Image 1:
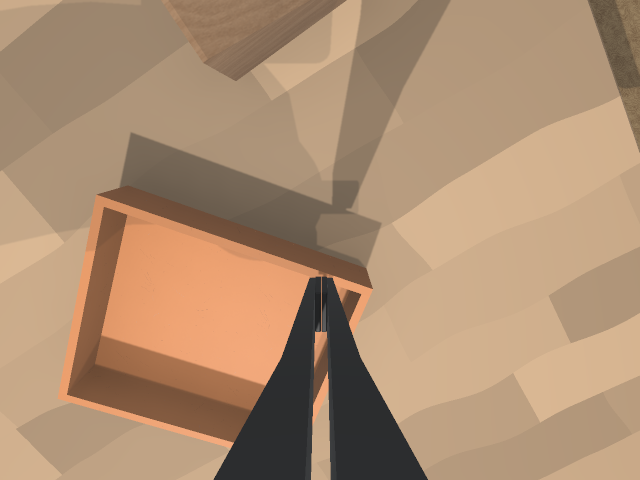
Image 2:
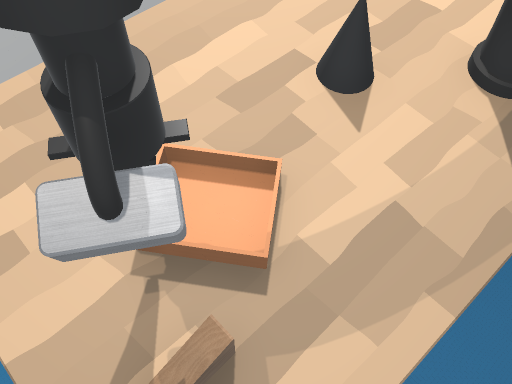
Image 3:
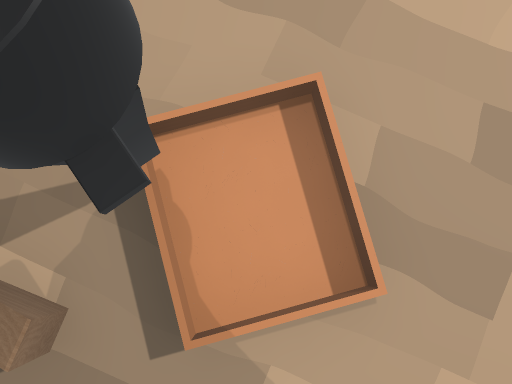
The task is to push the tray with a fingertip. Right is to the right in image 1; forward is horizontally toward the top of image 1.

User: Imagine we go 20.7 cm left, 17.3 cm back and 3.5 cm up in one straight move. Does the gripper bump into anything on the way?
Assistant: No
